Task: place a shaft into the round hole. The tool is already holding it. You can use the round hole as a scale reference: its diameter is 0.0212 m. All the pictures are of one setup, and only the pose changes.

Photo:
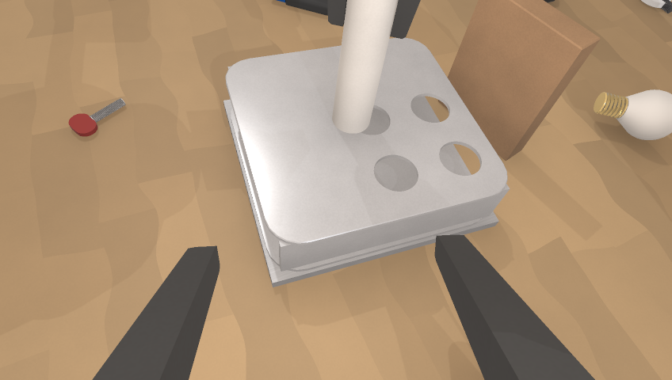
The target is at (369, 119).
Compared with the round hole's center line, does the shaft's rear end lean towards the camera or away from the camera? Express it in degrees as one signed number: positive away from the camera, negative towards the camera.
0
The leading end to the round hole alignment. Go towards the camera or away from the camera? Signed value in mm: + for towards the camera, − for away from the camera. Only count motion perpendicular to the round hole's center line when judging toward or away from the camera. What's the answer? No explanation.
-3
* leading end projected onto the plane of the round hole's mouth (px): (350, 119)
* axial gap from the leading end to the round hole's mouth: 0 mm

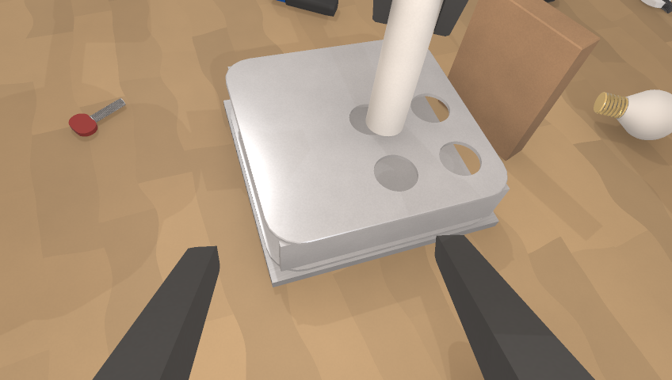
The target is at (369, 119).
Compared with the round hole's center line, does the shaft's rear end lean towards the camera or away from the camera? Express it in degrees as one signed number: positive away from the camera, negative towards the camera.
5
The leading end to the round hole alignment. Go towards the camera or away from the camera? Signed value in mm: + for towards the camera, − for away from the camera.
-2
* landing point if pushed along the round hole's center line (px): (383, 125)
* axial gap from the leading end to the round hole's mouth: 2 mm

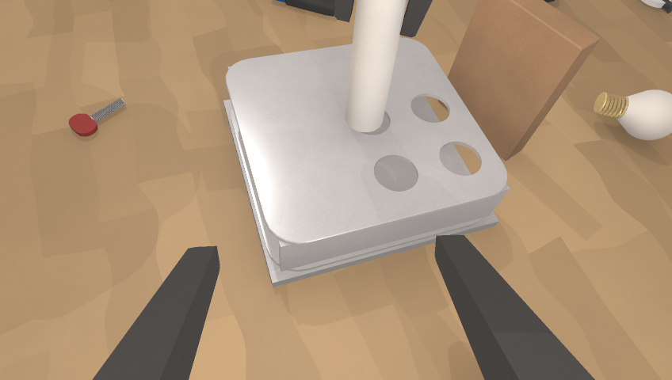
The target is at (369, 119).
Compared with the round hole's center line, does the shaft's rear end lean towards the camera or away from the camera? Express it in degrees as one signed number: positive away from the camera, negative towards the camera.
0
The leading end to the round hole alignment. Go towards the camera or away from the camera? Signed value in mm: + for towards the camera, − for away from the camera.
-1
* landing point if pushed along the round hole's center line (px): (363, 118)
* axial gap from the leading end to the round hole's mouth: 1 mm

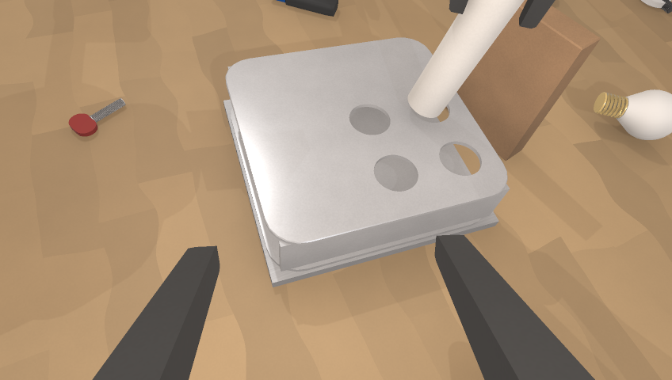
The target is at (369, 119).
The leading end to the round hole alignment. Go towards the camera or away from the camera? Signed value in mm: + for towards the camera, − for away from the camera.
16
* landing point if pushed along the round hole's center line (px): (422, 111)
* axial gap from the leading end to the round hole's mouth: 6 mm

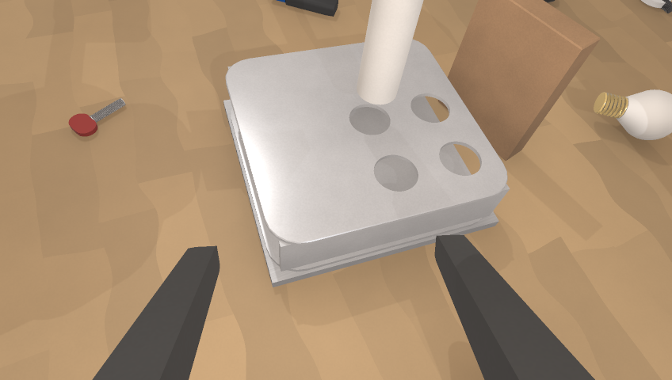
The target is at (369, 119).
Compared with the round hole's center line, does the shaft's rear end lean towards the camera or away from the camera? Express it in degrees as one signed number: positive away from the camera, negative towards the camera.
0
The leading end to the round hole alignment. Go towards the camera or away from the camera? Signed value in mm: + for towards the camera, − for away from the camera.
0
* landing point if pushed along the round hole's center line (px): (369, 119)
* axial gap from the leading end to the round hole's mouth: 20 mm

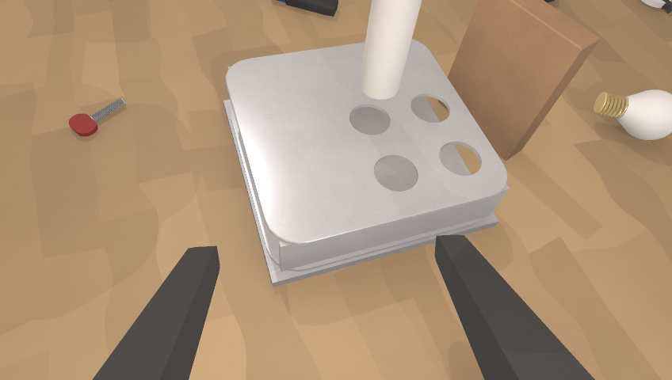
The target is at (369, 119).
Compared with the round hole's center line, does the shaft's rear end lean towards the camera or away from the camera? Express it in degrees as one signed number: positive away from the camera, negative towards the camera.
-1
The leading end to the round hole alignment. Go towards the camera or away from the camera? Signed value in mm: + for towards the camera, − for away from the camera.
5
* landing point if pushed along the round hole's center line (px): (372, 113)
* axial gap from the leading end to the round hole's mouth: 19 mm

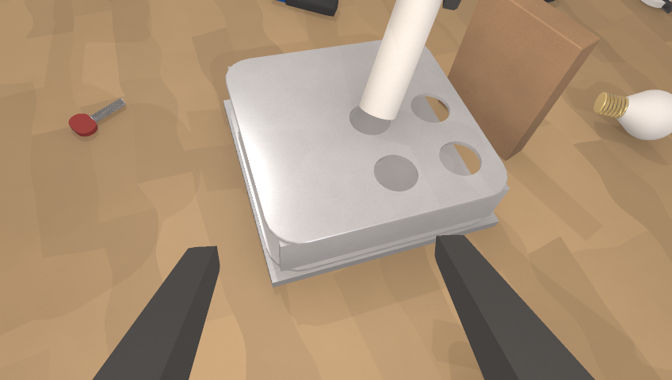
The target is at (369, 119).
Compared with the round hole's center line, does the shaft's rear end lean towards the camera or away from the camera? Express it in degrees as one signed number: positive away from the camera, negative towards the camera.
28
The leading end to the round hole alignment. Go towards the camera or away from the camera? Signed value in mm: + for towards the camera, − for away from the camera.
2
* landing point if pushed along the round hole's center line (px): (375, 117)
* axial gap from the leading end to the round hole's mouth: 5 mm
